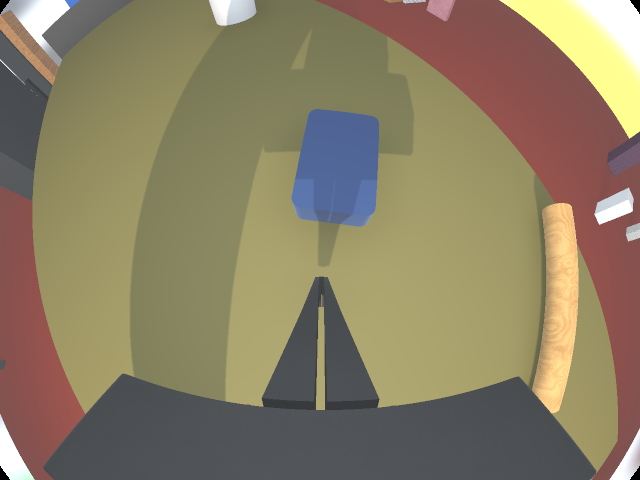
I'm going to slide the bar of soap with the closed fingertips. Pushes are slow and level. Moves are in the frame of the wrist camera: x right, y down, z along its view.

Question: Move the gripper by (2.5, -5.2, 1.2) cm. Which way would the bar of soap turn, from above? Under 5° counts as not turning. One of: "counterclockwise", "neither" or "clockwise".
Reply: counterclockwise

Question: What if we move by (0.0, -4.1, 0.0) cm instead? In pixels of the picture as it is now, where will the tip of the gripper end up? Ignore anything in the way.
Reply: (321, 221)

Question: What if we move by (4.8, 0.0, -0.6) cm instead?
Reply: (391, 282)

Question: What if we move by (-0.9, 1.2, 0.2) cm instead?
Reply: (308, 297)

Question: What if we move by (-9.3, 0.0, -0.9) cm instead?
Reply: (191, 280)

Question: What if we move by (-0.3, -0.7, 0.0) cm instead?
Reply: (317, 272)

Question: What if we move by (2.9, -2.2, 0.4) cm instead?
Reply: (362, 250)
